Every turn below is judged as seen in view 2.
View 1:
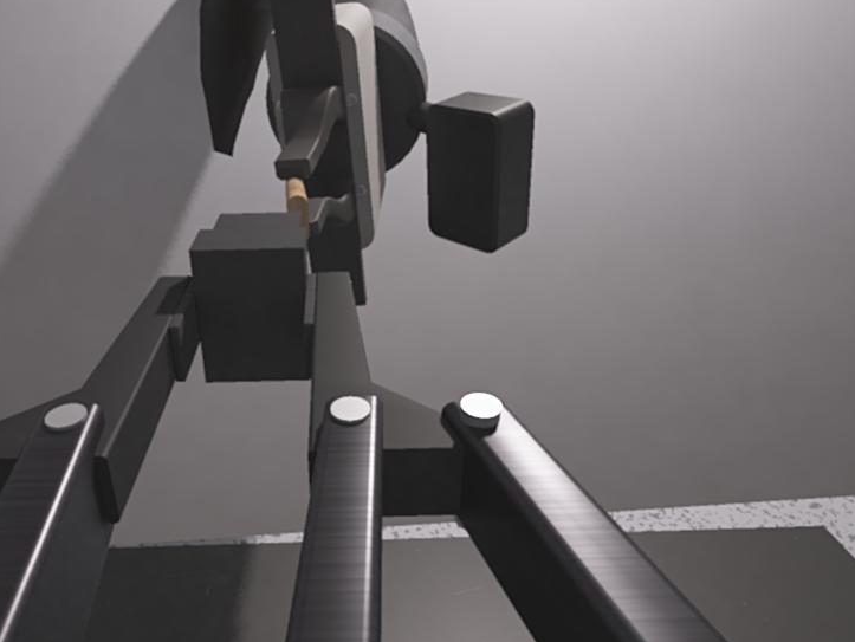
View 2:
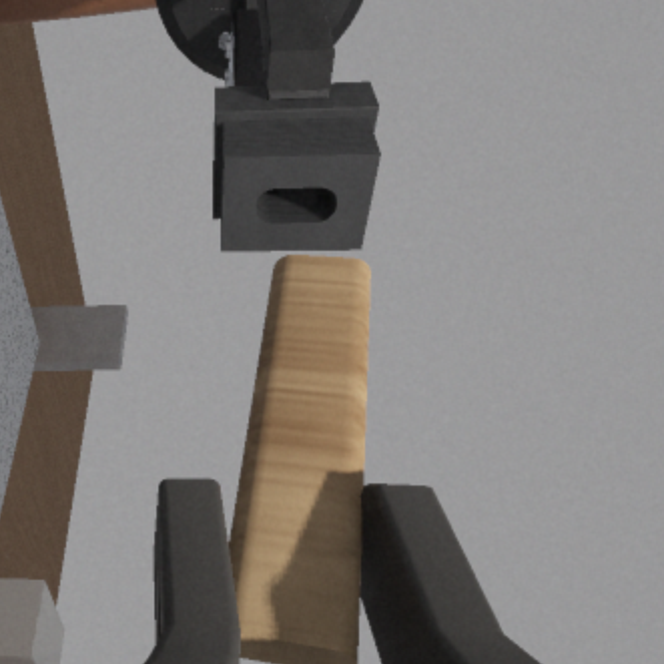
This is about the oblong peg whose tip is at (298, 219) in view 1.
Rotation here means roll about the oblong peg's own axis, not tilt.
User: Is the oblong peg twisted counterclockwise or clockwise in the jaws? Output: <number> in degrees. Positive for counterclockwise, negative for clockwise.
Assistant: 7.0
